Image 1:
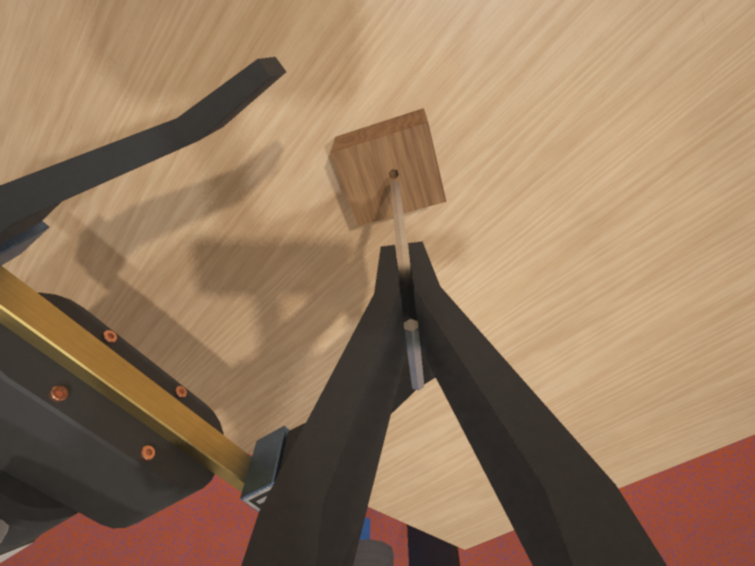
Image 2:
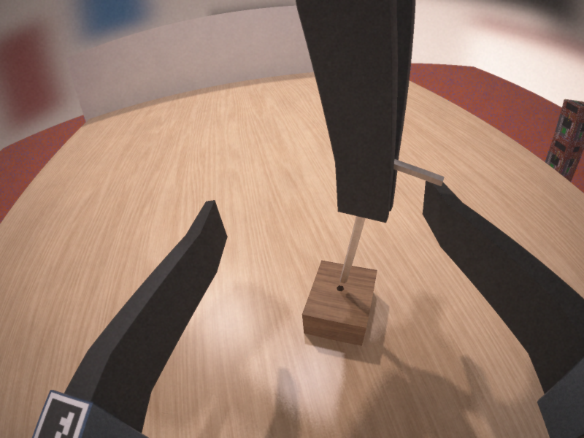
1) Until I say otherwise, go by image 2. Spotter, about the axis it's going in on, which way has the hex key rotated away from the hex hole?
Clockwise
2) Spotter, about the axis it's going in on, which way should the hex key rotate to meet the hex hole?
Counterclockwise
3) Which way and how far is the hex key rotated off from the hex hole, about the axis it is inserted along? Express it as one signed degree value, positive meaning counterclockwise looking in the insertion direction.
-10°
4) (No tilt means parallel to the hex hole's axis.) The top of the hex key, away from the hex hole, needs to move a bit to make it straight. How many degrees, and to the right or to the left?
7° to the left
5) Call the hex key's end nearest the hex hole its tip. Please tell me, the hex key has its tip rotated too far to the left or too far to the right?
Too far to the left.
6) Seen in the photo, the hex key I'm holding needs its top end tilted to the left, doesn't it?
Yes
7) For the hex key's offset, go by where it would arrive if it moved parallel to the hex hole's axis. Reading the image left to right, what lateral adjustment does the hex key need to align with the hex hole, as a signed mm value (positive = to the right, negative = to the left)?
-1.2 mm
